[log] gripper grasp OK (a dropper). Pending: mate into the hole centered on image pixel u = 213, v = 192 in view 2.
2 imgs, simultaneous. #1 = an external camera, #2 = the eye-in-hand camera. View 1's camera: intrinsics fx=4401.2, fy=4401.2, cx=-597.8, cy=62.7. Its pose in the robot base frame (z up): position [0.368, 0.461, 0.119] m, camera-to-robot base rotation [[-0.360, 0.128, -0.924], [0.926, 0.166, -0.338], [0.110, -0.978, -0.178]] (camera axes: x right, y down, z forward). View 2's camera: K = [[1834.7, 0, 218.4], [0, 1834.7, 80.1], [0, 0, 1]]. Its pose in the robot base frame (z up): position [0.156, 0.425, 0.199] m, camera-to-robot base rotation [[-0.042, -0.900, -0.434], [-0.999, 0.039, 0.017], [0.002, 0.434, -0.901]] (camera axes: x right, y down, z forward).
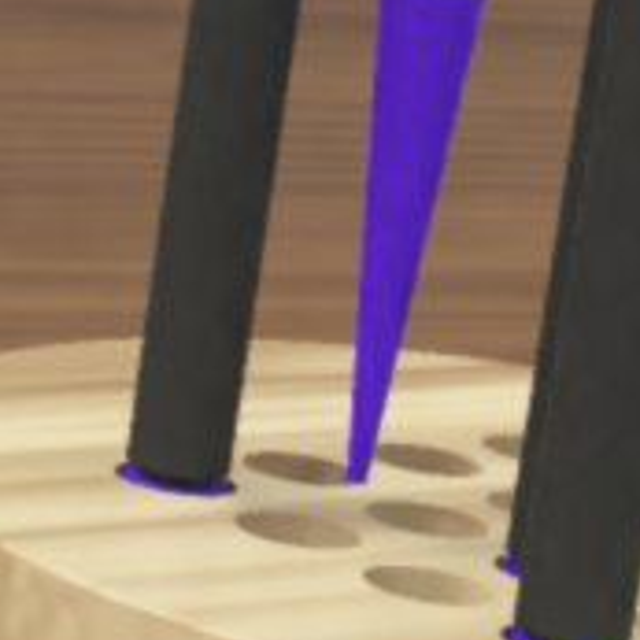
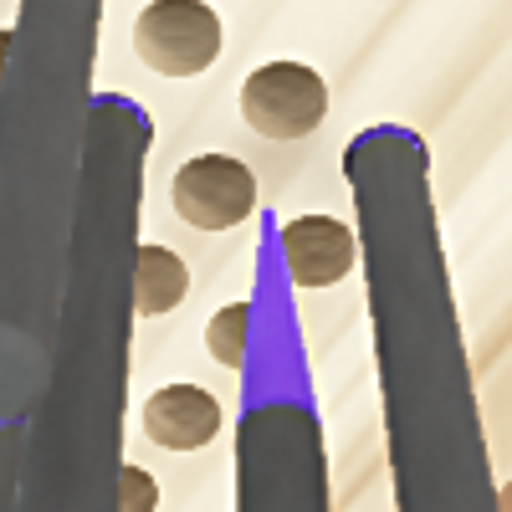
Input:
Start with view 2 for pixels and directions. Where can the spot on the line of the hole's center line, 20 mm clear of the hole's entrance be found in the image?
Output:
(213, 303)

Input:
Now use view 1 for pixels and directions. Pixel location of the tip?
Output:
(356, 481)

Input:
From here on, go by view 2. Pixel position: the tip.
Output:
(268, 213)

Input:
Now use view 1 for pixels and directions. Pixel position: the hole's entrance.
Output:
(426, 519)

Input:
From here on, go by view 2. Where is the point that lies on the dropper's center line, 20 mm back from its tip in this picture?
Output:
(274, 327)

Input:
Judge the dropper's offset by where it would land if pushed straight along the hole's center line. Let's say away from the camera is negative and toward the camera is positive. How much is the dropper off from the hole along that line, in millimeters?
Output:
-1.8 mm

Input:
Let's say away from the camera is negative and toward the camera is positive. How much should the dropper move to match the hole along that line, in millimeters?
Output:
+1.8 mm

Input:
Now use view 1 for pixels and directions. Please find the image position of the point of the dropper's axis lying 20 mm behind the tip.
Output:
(400, 201)

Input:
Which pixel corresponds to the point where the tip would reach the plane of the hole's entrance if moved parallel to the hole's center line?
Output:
(353, 497)

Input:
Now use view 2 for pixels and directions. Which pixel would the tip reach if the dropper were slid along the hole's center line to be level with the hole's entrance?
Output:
(268, 207)

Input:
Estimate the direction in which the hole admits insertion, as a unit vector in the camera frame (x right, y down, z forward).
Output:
[0.00, -0.43, 0.90]
